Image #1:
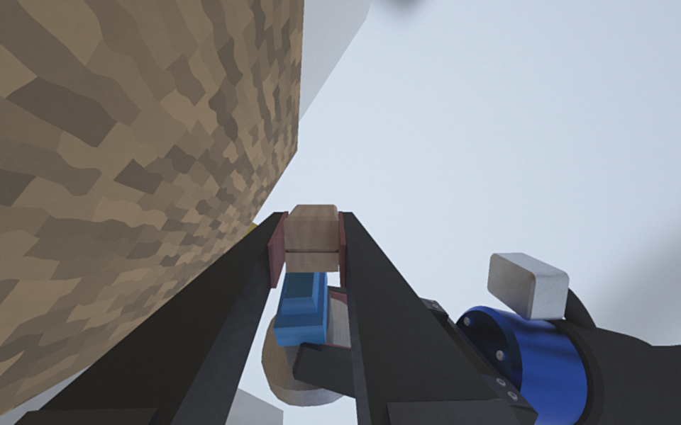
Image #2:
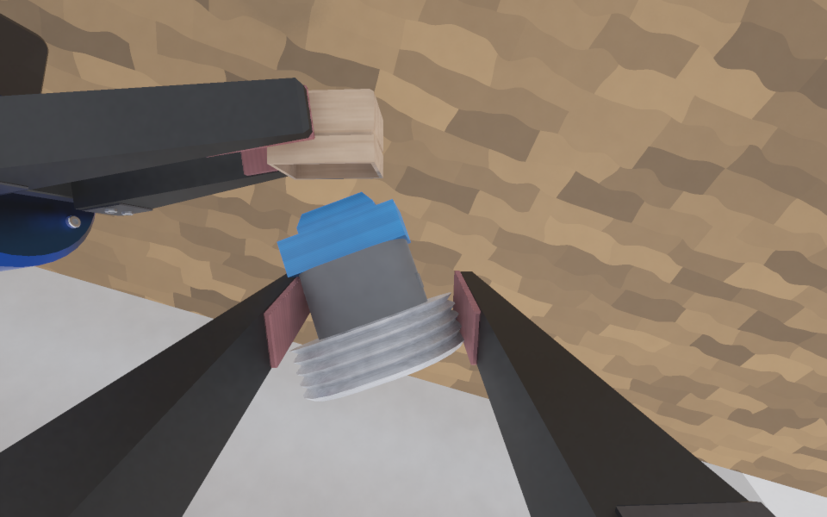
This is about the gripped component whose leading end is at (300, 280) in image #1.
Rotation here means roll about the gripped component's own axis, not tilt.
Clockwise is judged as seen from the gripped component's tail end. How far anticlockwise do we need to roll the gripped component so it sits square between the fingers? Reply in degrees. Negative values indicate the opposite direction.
-7
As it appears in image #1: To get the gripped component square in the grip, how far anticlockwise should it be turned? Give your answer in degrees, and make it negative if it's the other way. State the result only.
7
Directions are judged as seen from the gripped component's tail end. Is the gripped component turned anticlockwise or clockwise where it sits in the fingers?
Anticlockwise
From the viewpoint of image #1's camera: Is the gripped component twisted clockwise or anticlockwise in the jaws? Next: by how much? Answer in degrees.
7° clockwise
